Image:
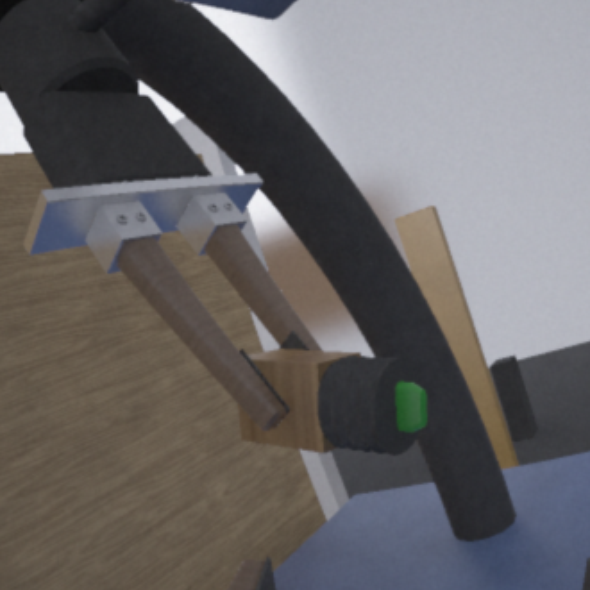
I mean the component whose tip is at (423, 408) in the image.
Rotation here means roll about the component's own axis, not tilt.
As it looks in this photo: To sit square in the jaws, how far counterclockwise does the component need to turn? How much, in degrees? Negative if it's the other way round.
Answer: 7
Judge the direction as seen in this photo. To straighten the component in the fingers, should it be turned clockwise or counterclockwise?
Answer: Counterclockwise
